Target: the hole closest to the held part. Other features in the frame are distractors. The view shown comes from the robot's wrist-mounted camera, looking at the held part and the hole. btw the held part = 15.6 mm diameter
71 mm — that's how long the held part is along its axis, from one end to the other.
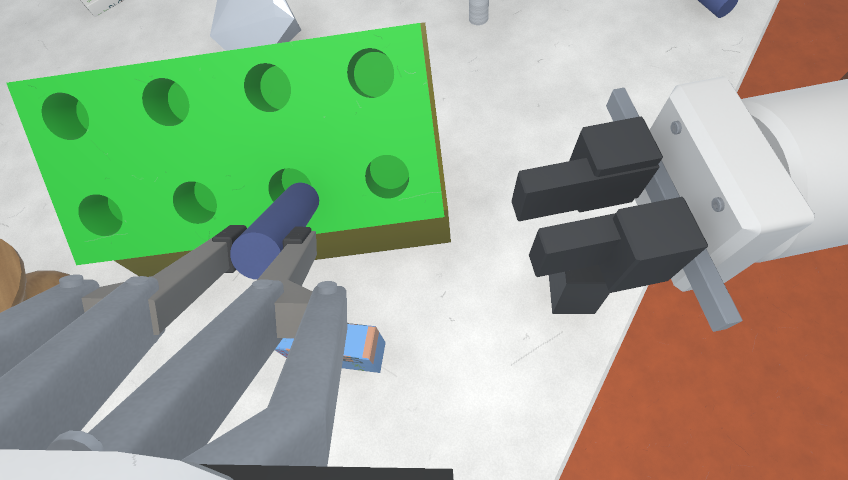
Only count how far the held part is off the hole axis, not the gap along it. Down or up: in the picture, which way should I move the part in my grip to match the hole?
up
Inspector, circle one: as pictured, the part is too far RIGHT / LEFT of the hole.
Right
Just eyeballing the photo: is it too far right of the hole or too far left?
It's too far right.
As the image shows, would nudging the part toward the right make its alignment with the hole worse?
Yes
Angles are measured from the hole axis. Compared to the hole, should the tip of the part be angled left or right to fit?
Right.
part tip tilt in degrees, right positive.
-2
